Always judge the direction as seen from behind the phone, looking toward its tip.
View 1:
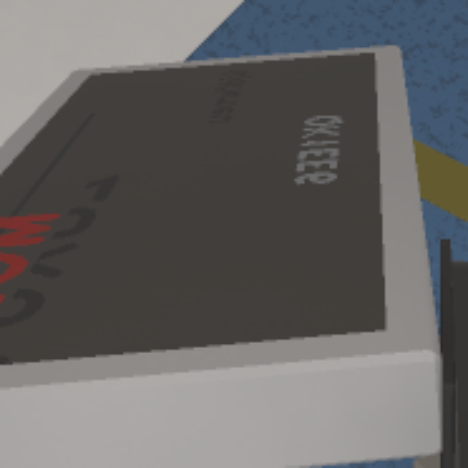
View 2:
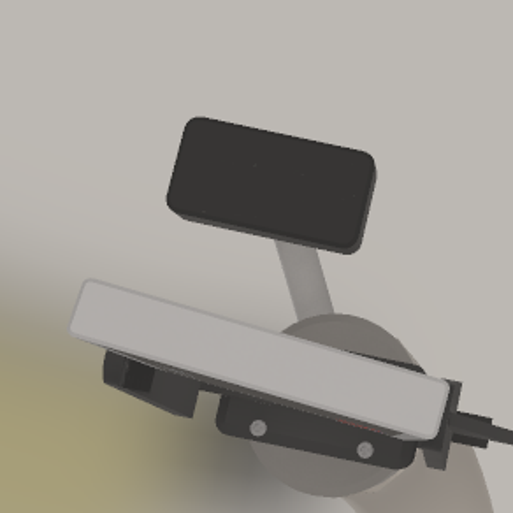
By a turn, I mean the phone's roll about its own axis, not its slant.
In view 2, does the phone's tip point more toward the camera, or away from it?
toward
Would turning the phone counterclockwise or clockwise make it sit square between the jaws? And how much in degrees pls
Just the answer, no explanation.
clockwise, 4 degrees
